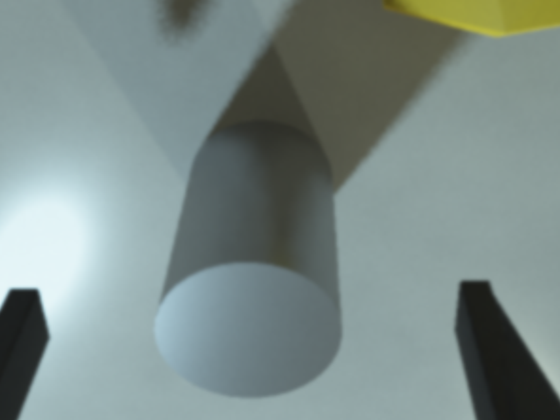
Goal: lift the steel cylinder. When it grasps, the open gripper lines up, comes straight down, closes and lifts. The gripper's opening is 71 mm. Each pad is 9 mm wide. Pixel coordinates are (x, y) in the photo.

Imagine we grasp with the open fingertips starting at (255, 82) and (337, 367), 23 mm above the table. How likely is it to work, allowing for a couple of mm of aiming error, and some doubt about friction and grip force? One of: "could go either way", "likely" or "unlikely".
likely
